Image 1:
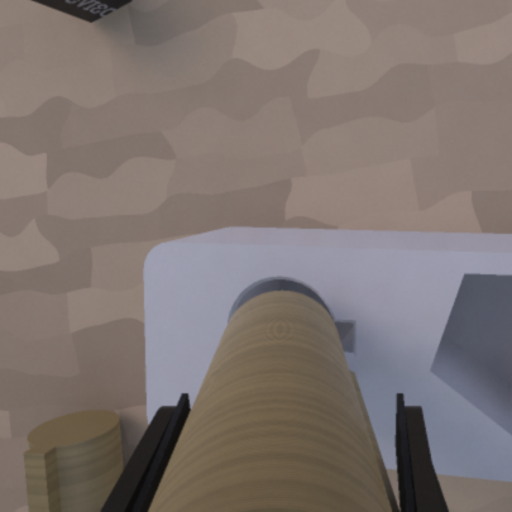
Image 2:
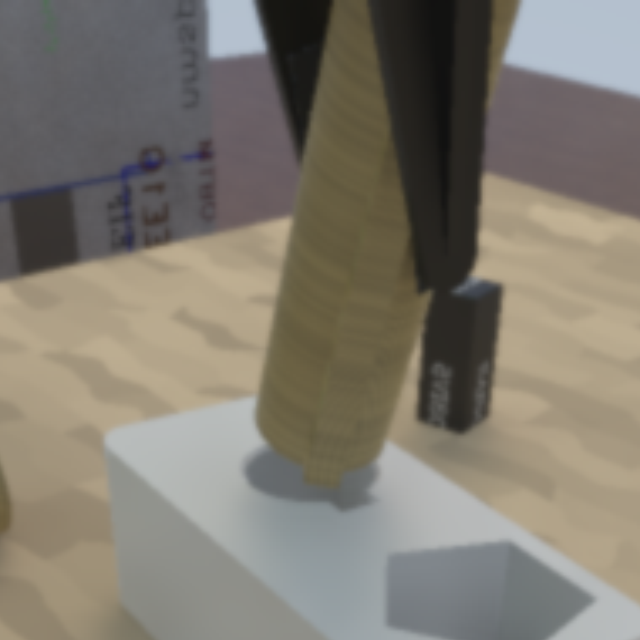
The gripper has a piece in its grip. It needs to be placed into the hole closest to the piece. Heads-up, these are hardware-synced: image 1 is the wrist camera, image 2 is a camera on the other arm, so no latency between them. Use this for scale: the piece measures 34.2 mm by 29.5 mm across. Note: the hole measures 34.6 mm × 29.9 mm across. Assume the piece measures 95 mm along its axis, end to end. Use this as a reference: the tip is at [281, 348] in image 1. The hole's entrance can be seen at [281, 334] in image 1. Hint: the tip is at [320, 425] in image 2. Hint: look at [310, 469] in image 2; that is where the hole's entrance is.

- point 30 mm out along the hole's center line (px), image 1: [237, 372]
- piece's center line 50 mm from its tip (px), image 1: [276, 438]
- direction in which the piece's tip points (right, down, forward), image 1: [-0.12, -0.06, 0.99]
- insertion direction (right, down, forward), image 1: [0.20, -0.07, 0.98]
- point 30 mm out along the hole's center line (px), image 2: [311, 336]
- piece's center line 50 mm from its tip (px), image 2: [374, 212]
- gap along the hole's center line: 11.9 mm
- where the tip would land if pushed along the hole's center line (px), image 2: [319, 475]
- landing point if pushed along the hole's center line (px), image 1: [295, 335]
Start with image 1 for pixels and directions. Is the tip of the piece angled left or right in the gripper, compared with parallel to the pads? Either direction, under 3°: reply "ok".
left
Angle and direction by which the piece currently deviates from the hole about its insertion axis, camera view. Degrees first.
31° clockwise
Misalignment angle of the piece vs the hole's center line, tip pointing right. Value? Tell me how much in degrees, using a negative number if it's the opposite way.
-18
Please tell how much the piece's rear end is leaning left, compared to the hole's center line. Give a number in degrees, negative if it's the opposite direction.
-18
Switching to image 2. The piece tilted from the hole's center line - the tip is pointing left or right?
left
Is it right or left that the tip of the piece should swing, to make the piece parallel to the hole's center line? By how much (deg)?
right, 11°
